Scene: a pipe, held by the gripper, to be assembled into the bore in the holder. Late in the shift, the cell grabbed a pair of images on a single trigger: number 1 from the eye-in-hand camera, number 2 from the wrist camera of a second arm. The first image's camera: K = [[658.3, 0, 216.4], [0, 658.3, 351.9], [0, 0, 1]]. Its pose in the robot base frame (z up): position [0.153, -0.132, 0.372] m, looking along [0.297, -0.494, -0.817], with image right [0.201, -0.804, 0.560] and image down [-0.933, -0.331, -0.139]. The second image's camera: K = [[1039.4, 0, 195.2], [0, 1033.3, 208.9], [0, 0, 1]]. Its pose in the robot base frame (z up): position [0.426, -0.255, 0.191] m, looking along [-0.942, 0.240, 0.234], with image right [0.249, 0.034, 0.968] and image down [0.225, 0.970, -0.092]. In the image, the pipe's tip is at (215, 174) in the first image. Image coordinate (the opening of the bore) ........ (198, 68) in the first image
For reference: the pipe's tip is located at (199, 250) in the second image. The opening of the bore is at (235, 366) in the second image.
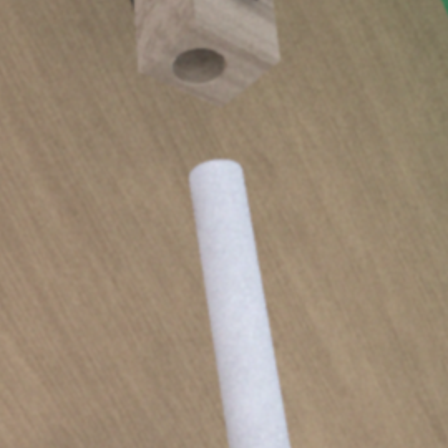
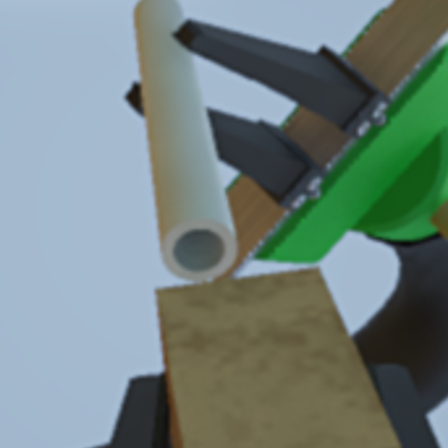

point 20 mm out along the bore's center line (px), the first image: (204, 133)
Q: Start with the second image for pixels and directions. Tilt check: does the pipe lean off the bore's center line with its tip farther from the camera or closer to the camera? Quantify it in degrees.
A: farther, 2°
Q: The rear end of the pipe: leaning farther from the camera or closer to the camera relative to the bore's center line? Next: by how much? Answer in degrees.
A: closer, 2°
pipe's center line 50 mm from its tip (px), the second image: (177, 127)
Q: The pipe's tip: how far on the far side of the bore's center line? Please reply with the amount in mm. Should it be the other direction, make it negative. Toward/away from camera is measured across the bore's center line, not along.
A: -4
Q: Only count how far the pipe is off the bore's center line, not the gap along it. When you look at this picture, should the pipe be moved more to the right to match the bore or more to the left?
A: right
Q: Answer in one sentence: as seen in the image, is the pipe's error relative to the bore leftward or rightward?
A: Its error is leftward.
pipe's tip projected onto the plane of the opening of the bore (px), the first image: (206, 75)
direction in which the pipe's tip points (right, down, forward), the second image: [0.09, 0.52, -0.85]
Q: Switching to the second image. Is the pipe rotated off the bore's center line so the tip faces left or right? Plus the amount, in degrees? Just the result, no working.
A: left, 3°
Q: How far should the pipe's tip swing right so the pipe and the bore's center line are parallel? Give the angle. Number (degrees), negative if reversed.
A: +3
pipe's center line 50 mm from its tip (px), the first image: (244, 355)
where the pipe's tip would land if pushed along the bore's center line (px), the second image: (225, 349)
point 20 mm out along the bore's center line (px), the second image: (216, 297)
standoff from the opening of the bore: 30 mm
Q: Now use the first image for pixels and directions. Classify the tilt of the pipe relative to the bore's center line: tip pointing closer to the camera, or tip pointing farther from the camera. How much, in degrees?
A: 0°
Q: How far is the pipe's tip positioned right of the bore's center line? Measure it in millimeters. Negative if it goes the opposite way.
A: +2
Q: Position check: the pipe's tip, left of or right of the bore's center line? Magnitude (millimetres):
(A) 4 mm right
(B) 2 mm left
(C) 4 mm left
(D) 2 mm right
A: D
